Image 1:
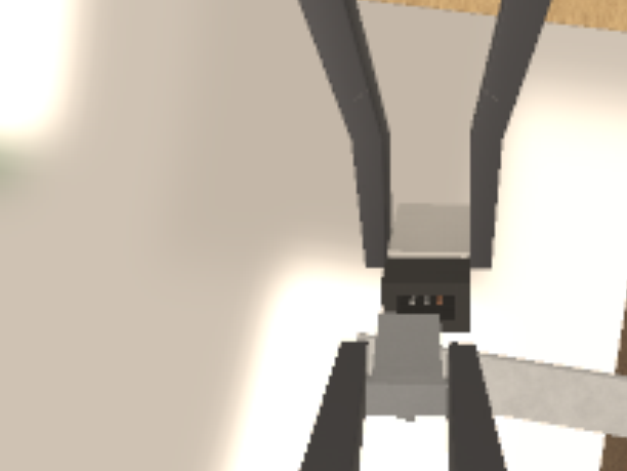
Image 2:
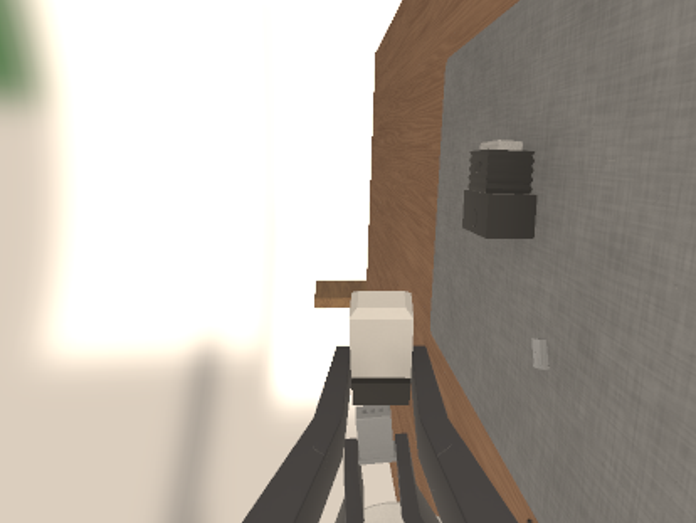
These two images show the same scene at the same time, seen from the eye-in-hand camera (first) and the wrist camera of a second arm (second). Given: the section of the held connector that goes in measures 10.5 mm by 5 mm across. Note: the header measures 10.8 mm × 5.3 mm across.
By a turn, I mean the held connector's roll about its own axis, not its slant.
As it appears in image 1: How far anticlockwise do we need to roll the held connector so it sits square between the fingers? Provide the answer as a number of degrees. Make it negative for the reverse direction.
0.0
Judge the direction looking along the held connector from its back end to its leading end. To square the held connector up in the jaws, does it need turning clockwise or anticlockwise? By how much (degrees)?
0.0 deg
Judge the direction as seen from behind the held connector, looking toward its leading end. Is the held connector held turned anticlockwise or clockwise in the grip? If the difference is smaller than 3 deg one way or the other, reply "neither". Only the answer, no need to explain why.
neither
